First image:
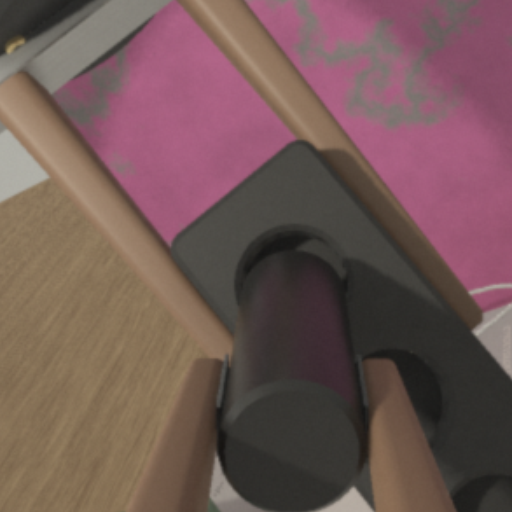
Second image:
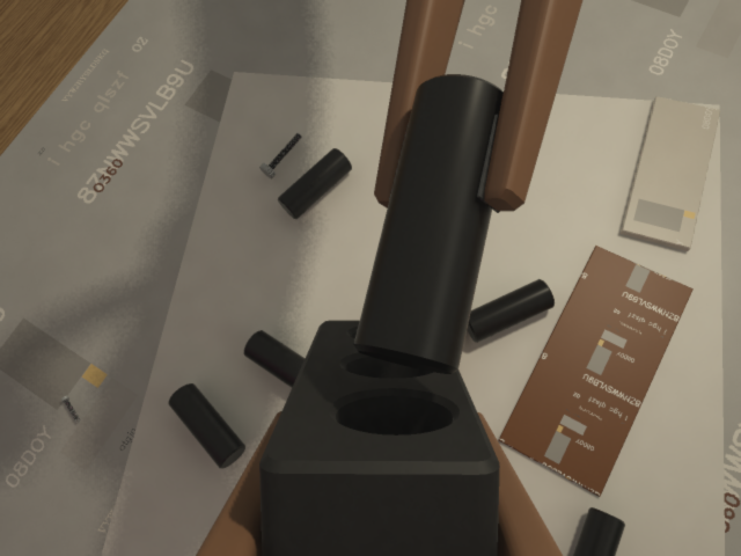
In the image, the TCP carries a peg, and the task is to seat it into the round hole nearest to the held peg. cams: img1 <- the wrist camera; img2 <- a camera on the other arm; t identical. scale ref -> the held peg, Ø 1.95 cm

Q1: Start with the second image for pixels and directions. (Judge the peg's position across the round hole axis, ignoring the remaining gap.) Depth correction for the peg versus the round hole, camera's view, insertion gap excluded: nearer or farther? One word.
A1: nearer

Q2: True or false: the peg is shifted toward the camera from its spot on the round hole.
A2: False

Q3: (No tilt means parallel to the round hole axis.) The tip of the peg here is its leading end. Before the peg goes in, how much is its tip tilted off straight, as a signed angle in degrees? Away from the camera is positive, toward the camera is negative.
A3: -20°

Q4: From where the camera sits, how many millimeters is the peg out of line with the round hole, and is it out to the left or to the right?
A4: 1.8 mm, to the right

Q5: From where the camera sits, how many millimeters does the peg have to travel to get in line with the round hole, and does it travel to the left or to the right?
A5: 1.8 mm, to the left

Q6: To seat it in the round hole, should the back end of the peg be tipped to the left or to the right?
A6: left

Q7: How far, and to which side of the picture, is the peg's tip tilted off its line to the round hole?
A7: 13° to the left

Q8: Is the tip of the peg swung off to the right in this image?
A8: No.
